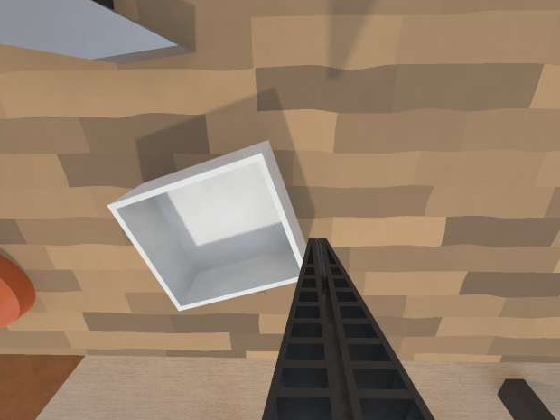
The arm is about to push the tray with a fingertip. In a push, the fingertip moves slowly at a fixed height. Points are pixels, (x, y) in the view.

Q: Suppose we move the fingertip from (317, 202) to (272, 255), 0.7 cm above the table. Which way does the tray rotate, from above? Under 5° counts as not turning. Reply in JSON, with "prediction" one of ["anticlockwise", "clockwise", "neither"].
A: {"prediction": "clockwise"}
